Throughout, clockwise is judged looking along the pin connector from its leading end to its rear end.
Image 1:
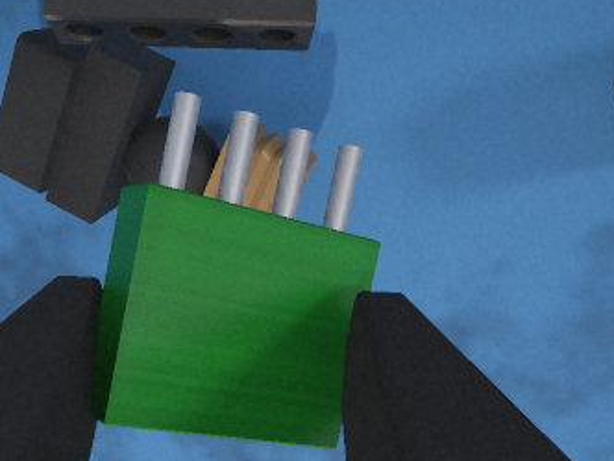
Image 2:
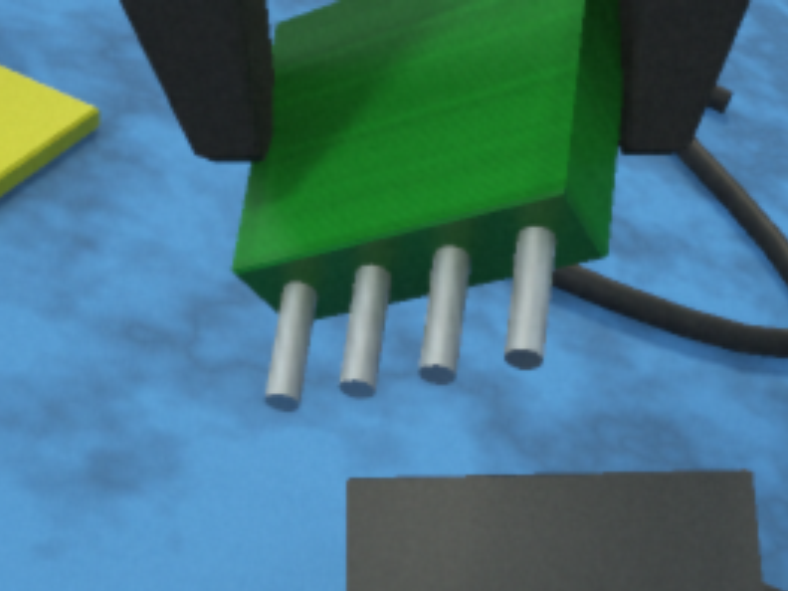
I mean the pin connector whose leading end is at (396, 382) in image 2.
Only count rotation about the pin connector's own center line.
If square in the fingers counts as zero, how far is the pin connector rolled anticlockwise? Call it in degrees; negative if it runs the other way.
28
